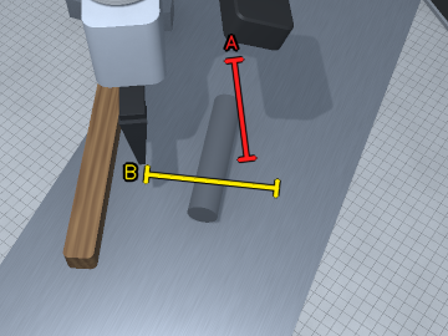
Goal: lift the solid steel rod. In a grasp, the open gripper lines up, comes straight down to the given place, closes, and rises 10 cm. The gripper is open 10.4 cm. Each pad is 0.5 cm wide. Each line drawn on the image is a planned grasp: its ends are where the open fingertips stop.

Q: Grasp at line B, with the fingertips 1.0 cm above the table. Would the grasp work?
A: Yes
